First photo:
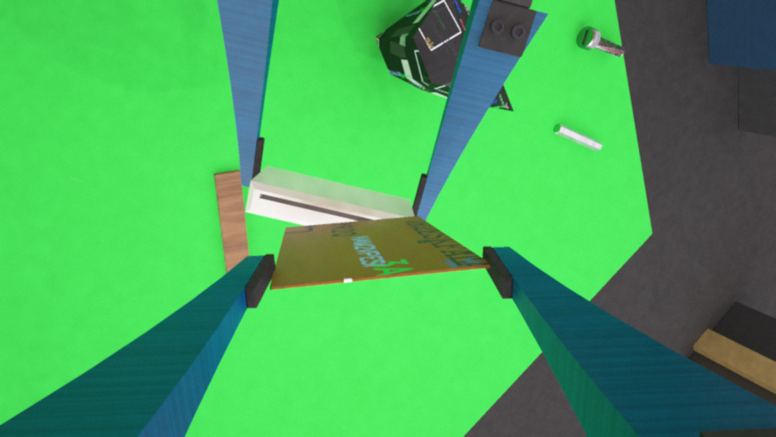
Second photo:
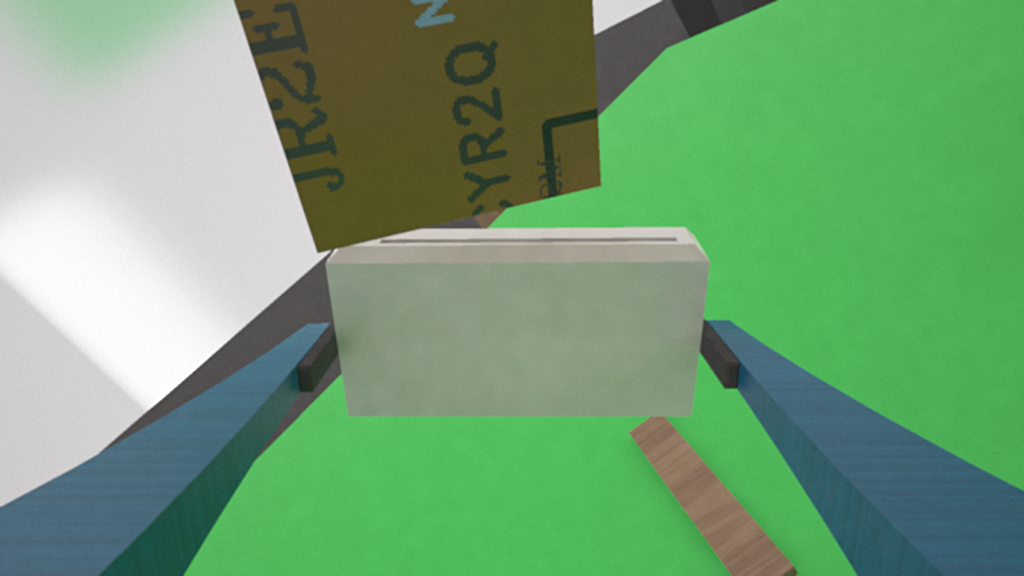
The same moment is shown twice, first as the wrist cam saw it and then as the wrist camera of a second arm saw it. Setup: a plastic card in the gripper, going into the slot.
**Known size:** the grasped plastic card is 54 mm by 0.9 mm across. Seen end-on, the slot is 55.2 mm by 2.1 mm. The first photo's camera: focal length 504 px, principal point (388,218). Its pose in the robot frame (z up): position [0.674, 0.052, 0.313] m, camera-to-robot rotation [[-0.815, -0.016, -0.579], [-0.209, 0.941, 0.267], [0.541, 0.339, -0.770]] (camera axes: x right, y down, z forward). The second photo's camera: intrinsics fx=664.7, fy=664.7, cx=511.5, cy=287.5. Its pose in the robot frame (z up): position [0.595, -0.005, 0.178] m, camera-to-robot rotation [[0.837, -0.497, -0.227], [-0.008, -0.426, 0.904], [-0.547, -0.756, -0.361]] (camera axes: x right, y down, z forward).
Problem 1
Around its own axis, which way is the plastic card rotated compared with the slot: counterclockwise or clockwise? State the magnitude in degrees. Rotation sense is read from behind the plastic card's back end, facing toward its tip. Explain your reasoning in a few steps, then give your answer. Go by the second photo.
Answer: Across its tip, its midline runs from (325,251) to (593,187)
Matched to the slot, that would run from (329,231) to (603,204)
So it's rolled about 17° counterclockwise
Final answer: 17 degrees counterclockwise
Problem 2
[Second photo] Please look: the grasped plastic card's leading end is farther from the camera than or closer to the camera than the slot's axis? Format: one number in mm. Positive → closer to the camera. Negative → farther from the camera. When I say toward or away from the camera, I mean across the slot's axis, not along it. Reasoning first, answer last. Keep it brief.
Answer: The second photo: tip at (464,218), slot at (528,240)
The first photo: tip at (353,222), slot at (326,211)
Let g be the gap along the axis, d the offset away from the second photo's camera, and s the offset to the right in the second photo
s ≈ -11.7 mm
In the second photo it looks 4.2 mm out along the axis: 0.93 g + 0.36 d + 0.02 s = 4.2
In the first photo it looks 0.7 mm out along the axis: 0.28 g + 0.95 d + 0.17 s = 0.7
Solving: g = 4.1 mm, d = 1.6 mm
Final answer: -1.6
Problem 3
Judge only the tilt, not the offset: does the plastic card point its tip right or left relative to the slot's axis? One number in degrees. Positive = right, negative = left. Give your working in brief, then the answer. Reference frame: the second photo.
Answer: Tip at (464,218)
30 mm back along its center line: (434,52)
If it were straight, that would be at (455,46)
The difference has a component of 19.3 px left
At about 6.17 px/mm, that's 19.3 / 6.17 = 3.1 mm
Its back end leans asin(3.1 / 30) = 6° that way, so its tip points right
Final answer: 6
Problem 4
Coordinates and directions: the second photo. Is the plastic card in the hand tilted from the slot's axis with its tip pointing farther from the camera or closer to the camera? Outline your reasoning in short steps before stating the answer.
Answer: If it were straight, the plastic card would be seen about 71° from end-on
It's seen about 62° from end-on
Its back end leans 71 - 62 = 9° closer to the camera, so its tip points farther from the camera
Final answer: farther
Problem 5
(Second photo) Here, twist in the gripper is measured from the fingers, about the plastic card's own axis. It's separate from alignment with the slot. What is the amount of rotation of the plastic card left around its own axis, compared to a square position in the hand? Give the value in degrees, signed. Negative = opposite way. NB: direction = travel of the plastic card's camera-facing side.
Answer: -2
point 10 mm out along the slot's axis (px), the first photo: (323,217)
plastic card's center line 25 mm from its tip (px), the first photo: (359,233)
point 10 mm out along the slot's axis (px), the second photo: (527,188)
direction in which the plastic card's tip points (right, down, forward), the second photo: [0.12, 0.82, 0.56]
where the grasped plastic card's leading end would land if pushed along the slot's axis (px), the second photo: (465,239)
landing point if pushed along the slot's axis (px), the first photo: (353,219)
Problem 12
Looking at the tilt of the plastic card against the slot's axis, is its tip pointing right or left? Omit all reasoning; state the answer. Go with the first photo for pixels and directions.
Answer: left
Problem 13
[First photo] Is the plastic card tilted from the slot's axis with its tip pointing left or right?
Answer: left
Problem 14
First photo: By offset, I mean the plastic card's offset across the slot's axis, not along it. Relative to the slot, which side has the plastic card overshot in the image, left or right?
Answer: Right
